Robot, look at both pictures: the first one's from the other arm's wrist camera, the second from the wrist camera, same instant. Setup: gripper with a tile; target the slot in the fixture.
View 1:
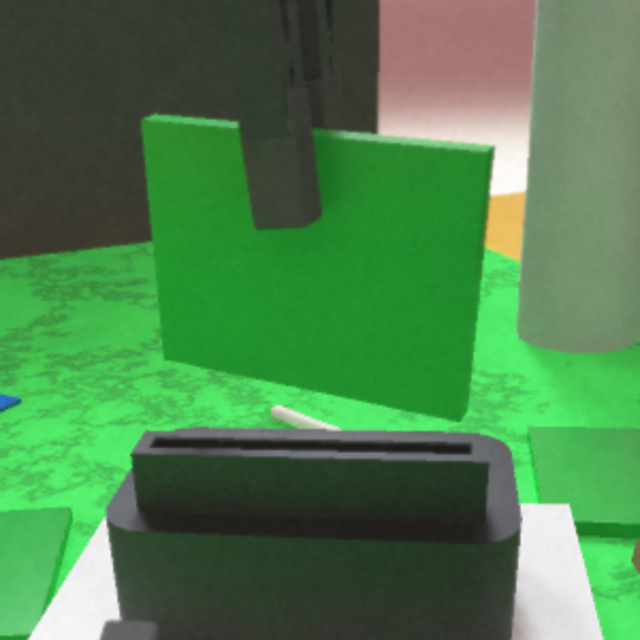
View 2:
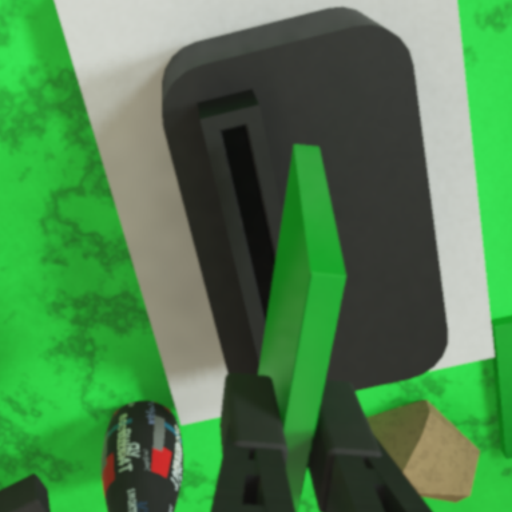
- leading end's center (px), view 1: (306, 384)
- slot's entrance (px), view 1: (307, 445)
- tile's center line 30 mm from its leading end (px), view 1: (306, 237)
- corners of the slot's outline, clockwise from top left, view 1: (156, 437), (470, 443), (470, 453), (150, 446)
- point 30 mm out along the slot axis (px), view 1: (303, 301)
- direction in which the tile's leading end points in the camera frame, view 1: [0.04, 0.82, 0.56]
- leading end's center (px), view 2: (281, 299)
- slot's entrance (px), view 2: (266, 274)
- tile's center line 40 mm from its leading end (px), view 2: (289, 430)
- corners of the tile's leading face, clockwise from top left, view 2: (293, 143), (319, 146), (270, 429), (249, 427)
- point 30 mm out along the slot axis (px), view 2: (285, 346)
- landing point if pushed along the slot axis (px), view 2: (273, 273)
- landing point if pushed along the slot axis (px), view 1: (308, 442)
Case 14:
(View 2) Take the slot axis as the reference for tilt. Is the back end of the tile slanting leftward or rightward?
It slants leftward.
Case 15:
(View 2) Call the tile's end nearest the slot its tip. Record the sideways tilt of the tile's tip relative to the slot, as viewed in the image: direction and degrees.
Right, 6°
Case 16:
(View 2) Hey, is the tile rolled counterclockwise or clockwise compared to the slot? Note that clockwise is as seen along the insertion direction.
clockwise
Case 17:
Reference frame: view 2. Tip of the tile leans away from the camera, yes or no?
No
